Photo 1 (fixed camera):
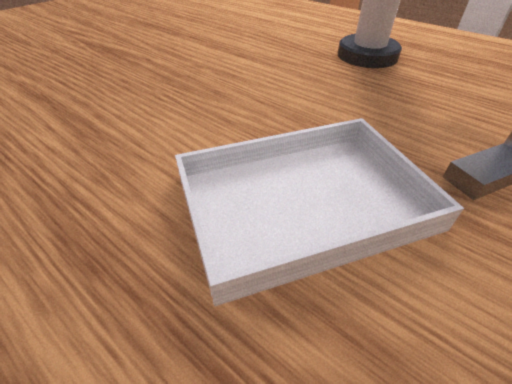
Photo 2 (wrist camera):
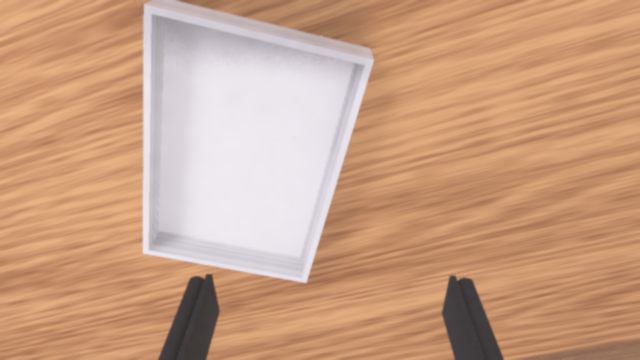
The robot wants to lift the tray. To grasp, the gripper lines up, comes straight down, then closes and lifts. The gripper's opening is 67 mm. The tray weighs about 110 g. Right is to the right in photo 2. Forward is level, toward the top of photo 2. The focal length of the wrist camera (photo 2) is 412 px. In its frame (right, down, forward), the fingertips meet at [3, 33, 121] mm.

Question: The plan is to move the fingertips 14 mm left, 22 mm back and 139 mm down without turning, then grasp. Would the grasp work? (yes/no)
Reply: no
